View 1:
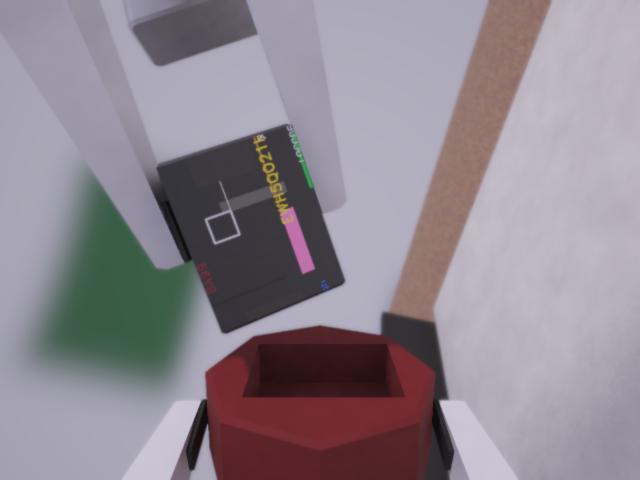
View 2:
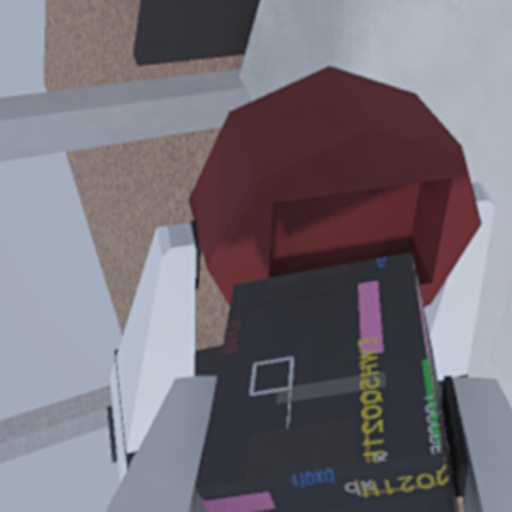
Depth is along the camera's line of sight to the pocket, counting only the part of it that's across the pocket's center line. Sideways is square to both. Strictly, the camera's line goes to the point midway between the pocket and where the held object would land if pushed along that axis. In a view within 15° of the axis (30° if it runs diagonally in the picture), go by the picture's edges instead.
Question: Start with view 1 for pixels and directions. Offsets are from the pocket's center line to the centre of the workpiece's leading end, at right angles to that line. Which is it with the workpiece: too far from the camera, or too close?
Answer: Too far from the camera, 2.3 mm.
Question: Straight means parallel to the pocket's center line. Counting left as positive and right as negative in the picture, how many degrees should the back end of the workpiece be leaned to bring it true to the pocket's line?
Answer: -19°
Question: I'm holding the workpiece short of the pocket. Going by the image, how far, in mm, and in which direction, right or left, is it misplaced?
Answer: 12.8 mm, left
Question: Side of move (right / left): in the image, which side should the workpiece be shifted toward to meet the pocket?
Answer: Right
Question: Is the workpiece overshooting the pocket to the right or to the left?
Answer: left
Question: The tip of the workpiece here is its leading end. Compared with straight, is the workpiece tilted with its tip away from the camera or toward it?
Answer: It's tilted with its tip toward the camera.
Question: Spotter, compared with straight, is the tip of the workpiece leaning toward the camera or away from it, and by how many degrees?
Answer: Toward the camera, 4°
